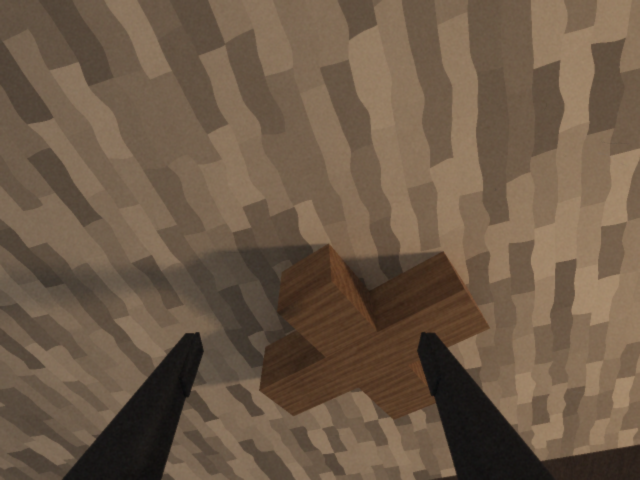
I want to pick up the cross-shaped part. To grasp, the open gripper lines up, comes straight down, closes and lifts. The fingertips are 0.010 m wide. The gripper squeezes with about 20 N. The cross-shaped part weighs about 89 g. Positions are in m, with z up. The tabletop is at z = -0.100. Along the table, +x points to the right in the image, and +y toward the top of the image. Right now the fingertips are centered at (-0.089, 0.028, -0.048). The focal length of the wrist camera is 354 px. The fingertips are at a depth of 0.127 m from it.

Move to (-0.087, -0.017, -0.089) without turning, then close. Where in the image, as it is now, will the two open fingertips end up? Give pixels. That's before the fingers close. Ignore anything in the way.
(241, 342) and (389, 341)

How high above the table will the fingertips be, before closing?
0.011 m

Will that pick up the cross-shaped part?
No
